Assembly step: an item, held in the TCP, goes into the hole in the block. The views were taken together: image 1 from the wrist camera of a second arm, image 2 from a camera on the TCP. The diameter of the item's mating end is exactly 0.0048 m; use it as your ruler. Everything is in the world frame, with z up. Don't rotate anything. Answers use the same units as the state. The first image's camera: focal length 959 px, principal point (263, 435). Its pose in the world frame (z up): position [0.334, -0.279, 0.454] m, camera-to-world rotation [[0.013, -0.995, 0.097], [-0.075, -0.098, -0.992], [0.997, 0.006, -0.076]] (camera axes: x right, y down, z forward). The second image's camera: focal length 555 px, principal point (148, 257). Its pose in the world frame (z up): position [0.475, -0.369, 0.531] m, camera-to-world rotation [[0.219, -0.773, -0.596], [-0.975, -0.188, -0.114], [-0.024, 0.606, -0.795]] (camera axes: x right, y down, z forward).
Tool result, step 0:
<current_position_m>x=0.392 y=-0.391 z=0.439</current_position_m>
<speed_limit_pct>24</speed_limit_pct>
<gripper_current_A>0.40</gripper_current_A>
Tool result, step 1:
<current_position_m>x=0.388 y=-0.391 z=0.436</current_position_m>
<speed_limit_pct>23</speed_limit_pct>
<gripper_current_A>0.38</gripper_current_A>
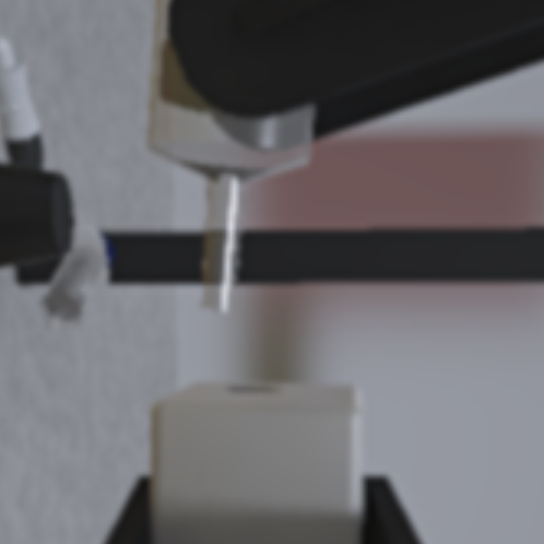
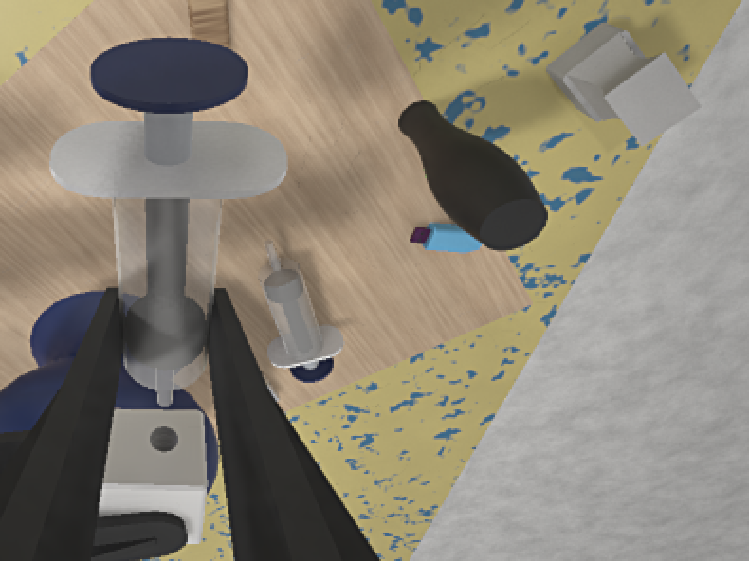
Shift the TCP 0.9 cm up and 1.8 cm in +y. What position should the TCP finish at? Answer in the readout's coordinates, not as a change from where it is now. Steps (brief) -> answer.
Now at x=0.388 y=-0.391 z=0.436
Move by x=0.000 y=0.018 z=0.009
x: 0.388 + 0.000 = 0.388
y: -0.391 + 0.018 = -0.373
z: 0.436 + 0.009 = 0.445
So: x=0.388 y=-0.373 z=0.445
